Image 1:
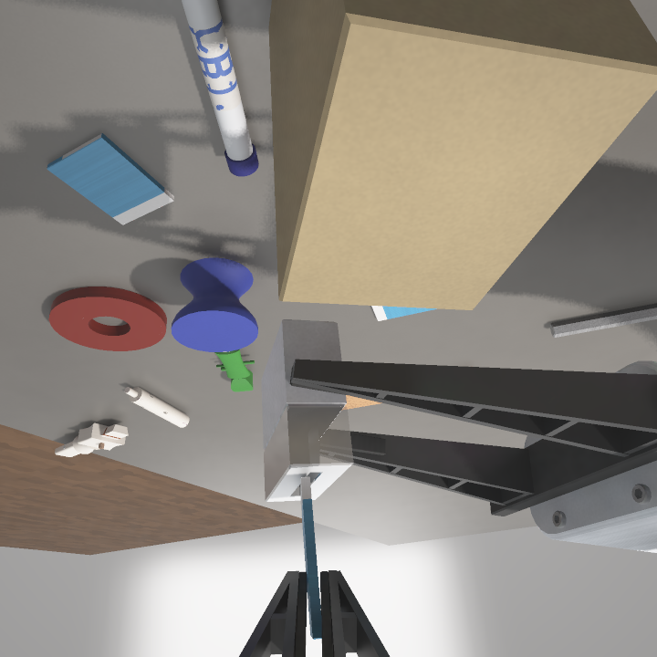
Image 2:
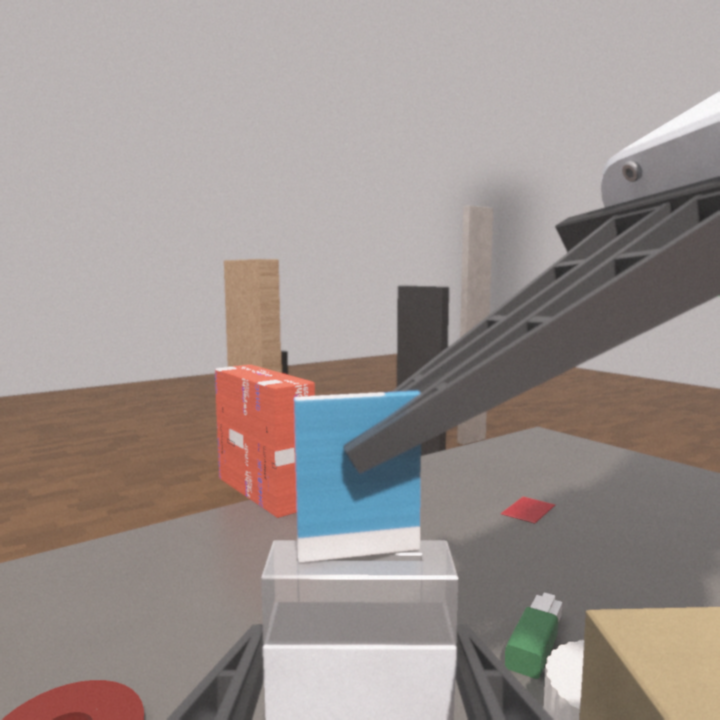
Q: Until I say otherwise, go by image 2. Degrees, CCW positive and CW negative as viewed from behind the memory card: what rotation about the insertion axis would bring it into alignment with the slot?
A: -12°
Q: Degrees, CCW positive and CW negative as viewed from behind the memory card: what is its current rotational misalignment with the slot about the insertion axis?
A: 12°
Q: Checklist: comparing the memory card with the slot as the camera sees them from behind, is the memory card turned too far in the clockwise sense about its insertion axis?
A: No
